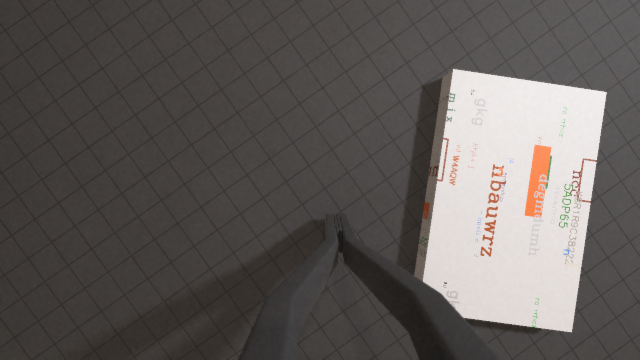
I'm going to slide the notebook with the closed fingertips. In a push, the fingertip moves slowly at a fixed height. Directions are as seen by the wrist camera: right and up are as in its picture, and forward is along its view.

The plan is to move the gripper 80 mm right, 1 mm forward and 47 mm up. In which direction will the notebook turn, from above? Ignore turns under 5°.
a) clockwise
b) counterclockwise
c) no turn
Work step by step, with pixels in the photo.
The push goes from [336, 224] to [483, 135].
In the photo, it goes mostly right.
The center of mass is at [504, 200].
The push's line passes above the center of mass.
Pushing right, above the center of mass, turns it clockwise.
Answer: a
